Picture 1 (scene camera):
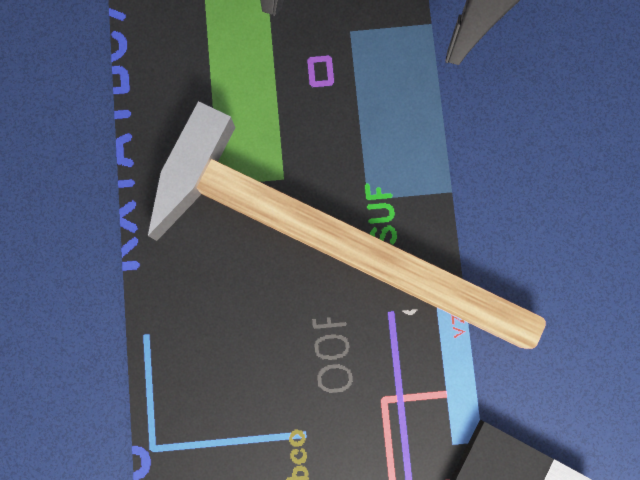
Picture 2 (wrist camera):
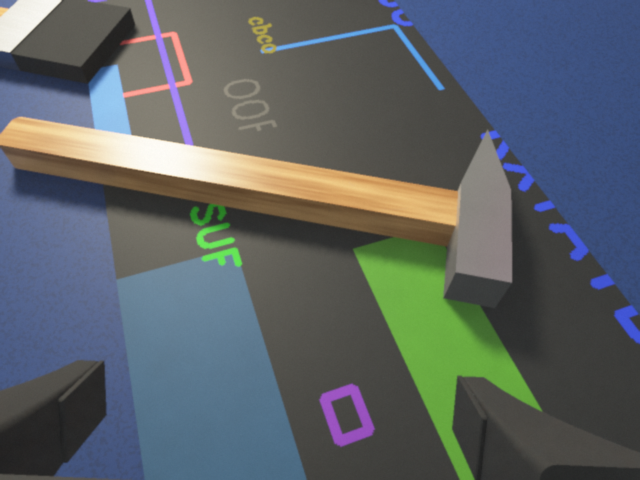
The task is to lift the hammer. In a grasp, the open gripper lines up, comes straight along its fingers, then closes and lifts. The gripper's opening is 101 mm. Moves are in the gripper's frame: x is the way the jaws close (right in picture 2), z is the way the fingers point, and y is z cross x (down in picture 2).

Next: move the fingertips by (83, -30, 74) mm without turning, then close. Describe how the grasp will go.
It's held firmly, and lifts cleanly.

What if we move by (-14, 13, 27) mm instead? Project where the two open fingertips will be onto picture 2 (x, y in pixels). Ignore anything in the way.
(102, 382) and (391, 394)

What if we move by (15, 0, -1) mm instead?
(156, 392) and (508, 406)
